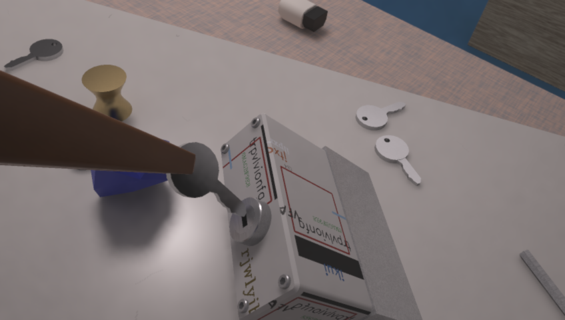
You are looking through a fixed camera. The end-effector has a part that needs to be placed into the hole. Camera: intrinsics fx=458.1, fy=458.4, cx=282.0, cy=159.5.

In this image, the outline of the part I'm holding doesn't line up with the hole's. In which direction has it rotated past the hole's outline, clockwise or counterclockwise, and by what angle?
Clockwise, 35°.
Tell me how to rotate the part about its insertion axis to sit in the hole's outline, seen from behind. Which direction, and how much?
Counterclockwise, 35 degrees
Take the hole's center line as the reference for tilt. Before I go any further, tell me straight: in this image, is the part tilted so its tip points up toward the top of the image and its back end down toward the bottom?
No
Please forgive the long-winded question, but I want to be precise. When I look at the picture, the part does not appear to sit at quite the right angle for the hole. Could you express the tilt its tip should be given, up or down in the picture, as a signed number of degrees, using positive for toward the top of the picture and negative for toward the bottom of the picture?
+16°
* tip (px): (243, 214)
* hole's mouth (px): (244, 219)
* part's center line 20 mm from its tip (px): (212, 187)
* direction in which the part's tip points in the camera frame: [0.60, 0.63, 0.50]
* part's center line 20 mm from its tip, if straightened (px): (207, 199)
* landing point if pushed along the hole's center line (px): (244, 214)
